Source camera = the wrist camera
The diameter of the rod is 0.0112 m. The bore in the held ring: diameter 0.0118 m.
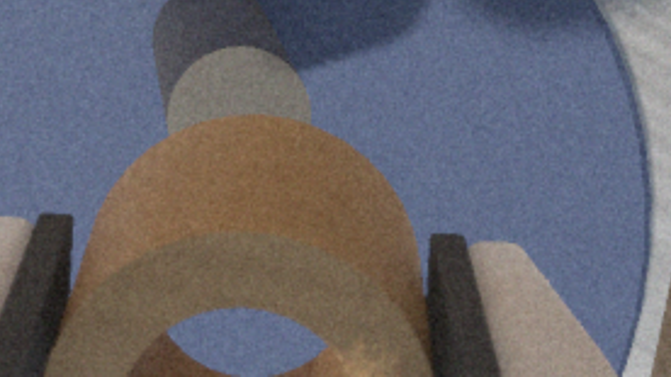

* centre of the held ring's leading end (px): x=252, y=277
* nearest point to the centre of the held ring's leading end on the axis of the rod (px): x=292, y=269
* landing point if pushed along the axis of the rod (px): x=209, y=124
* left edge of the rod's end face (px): x=166, y=120
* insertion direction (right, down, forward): [-0.11, -0.01, 0.99]
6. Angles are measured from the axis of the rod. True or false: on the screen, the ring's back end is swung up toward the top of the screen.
False
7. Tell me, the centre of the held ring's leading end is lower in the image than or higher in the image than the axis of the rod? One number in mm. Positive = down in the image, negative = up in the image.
0.4
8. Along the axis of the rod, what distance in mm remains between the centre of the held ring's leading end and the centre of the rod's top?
Can't tell exactly when looking along the axis: about 29 to 47 mm. A look from the side would help.
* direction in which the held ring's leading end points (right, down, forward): [-0.01, -0.09, 1.00]
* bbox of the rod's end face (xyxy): [167, 46, 311, 190]
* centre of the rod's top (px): x=239, y=118
